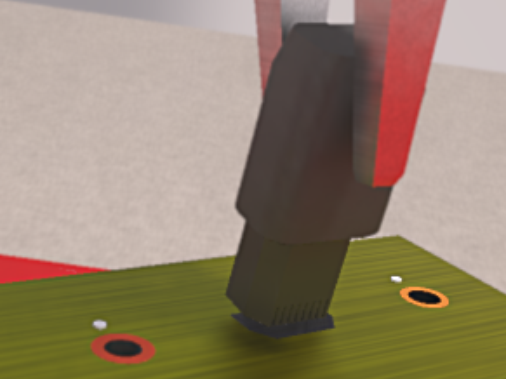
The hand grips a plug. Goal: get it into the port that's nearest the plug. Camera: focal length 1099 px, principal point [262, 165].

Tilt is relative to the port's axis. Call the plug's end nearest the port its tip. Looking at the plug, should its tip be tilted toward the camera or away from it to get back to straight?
toward

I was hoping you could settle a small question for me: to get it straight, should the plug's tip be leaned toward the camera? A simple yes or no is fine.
Yes

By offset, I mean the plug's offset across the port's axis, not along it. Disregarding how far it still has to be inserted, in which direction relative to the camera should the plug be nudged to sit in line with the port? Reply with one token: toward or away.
toward

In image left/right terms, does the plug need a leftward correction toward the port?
No

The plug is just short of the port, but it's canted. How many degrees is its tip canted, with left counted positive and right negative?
+6°
